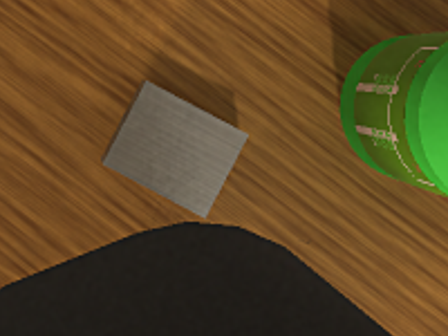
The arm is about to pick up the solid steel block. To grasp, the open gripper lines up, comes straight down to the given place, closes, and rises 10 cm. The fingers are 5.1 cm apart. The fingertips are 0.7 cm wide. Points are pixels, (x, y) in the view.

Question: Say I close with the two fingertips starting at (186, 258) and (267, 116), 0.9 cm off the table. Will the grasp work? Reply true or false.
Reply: false
